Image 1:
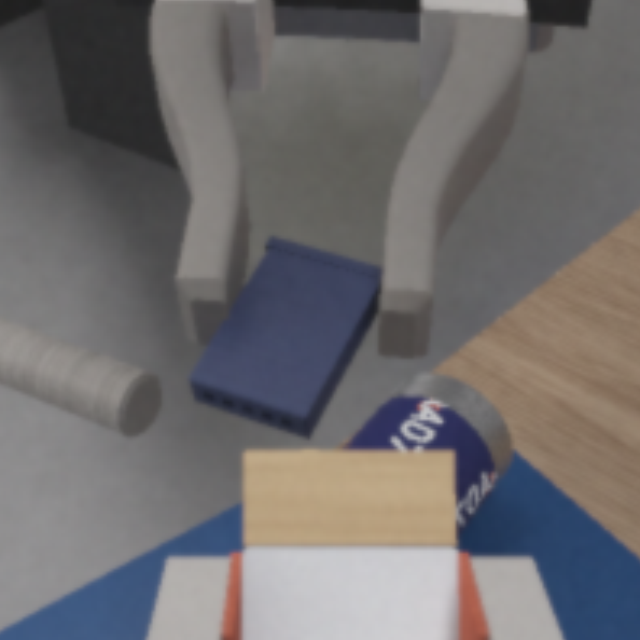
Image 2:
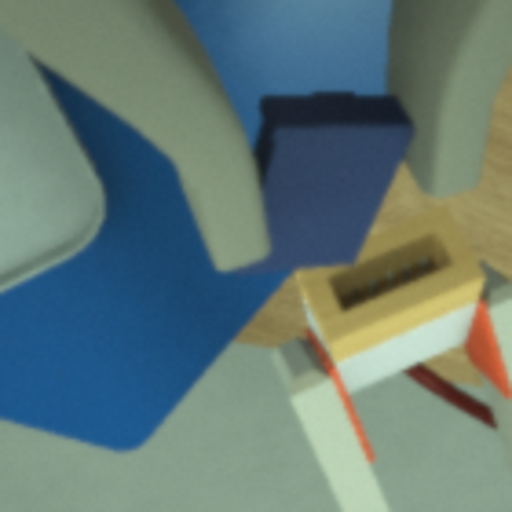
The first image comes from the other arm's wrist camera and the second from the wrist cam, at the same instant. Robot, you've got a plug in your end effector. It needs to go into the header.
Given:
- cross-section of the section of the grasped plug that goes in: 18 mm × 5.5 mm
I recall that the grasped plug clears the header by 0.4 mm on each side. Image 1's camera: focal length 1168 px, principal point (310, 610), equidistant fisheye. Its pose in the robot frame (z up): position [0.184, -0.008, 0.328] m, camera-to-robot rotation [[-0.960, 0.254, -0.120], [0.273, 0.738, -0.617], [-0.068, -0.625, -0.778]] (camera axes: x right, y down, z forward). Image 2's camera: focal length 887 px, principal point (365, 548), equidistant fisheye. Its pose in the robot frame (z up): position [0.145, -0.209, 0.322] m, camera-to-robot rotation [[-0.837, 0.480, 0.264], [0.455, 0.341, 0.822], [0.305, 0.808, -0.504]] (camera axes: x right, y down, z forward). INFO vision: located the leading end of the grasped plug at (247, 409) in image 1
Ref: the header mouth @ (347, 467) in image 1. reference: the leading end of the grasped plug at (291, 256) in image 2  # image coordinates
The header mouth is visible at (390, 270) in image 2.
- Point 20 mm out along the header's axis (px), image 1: (346, 330)
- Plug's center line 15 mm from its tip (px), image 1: (294, 329)
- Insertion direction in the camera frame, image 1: [0.00, 0.98, -0.21]
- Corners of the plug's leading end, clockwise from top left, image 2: (226, 248), (342, 237), (354, 265), (236, 277)
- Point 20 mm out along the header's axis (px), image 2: (390, 217)
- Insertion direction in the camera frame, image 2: [0.02, 0.06, 1.00]
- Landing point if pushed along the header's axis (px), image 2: (298, 281)
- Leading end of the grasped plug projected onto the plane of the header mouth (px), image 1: (246, 479)
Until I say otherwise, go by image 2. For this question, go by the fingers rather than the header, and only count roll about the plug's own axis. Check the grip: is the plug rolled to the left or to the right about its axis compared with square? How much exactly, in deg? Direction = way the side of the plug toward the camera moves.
3.5 deg left
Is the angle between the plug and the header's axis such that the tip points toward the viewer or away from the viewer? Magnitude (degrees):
17.7 deg toward
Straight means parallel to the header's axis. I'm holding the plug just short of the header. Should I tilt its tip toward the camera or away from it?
Away from the camera.
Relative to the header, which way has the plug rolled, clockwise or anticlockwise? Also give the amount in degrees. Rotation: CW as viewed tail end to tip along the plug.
7.5 deg clockwise
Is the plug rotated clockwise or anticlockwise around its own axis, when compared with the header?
Clockwise
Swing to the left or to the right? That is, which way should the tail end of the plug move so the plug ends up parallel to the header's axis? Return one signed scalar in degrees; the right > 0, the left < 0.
-20.4
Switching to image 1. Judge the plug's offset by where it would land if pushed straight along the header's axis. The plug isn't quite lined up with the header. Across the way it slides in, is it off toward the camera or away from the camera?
away
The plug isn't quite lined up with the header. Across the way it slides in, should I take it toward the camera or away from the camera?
toward
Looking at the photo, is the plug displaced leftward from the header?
Yes
